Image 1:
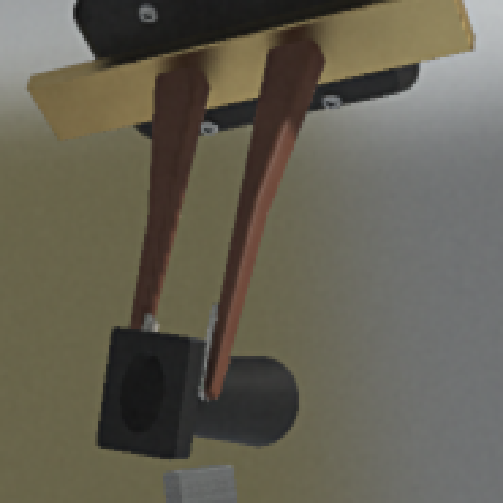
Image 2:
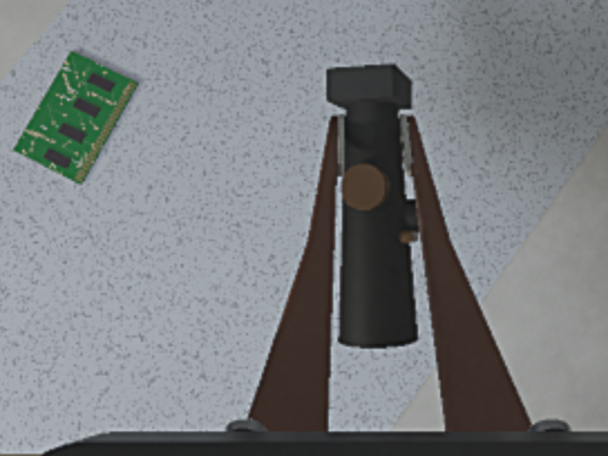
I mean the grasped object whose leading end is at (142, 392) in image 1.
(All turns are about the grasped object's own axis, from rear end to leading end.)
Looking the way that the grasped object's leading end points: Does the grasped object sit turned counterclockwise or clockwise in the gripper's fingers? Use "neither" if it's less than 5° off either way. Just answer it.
Counterclockwise
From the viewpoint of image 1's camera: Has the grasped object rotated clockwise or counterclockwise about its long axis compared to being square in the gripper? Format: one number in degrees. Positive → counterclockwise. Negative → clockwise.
-14.6
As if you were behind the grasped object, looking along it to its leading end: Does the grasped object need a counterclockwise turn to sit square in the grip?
No
